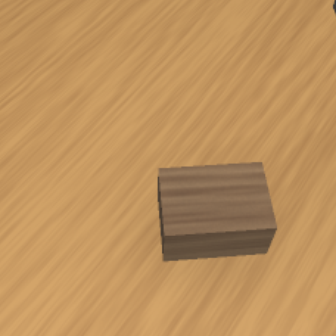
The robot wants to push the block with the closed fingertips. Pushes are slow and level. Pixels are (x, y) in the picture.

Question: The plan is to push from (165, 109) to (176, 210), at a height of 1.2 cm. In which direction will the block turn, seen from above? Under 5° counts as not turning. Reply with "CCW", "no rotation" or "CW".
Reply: CCW
